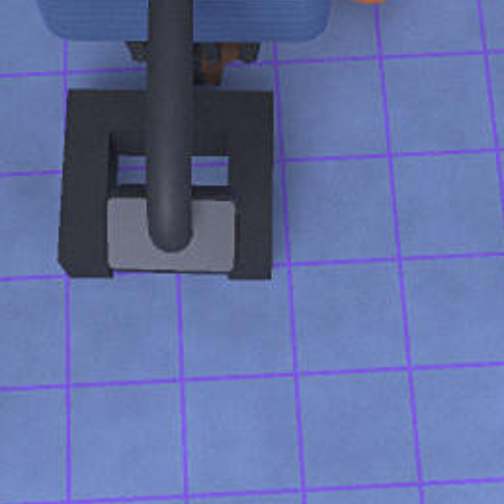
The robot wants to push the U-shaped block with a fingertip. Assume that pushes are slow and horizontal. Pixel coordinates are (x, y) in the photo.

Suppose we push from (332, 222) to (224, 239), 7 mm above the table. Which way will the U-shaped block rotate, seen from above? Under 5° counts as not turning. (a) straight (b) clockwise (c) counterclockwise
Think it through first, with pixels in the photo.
In the photo, it goes mostly left.
The center of mass is at (170, 170). Projected to the push's height, it's at (172, 176).
The push's line passes below the center of mass.
Pushing left, below the center of mass, turns it clockwise.
Answer: b
